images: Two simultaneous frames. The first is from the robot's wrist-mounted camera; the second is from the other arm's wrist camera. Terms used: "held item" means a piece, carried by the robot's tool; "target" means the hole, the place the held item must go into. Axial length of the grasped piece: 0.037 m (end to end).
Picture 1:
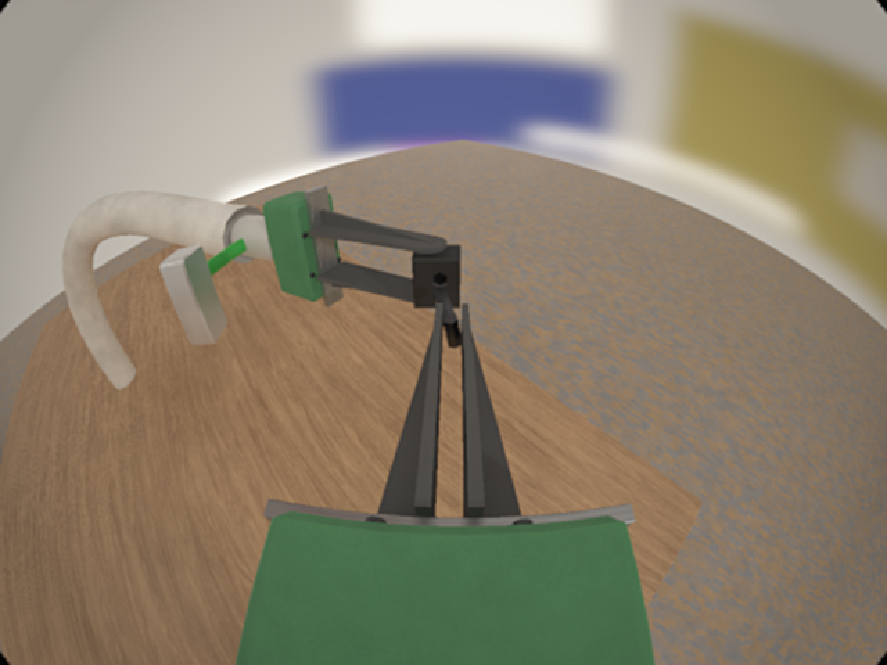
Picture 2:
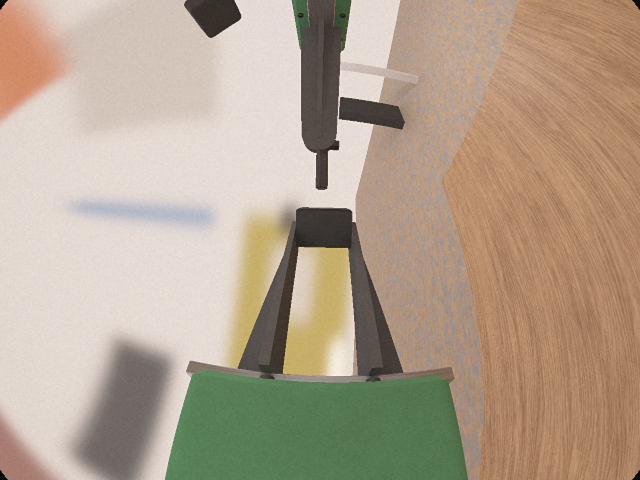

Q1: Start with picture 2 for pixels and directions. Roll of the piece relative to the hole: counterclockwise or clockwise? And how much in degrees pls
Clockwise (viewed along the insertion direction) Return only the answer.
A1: 9° counterclockwise
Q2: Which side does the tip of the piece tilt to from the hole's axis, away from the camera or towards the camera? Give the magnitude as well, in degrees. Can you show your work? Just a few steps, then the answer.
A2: If it were straight, the piece would be seen about 93° from end-on
It's seen about 105° from end-on
Its tail end leans 105 - 93 = 12° away from the camera, so its tip points towards the camera
Answer: 12° towards
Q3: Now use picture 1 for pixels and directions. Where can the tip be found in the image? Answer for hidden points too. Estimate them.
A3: (439, 292)
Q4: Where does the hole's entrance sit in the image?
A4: (439, 280)
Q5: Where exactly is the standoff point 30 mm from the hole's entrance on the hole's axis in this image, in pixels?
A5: (437, 306)
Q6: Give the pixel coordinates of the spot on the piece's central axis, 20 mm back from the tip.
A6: (446, 311)
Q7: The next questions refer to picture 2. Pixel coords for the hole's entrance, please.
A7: (319, 207)
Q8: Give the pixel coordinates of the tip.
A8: (321, 188)
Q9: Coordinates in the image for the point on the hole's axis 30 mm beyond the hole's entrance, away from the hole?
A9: (320, 163)
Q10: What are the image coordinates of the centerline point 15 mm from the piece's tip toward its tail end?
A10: (321, 167)
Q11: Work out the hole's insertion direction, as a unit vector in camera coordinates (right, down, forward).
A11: [-0.02, 0.99, 0.16]
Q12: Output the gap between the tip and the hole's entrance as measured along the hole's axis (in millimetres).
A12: 12.8
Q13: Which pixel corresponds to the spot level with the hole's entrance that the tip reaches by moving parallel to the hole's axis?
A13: (321, 207)
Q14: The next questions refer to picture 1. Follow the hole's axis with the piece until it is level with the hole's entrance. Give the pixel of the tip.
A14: (439, 282)
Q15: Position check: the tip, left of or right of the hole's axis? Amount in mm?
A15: 0.1 mm right
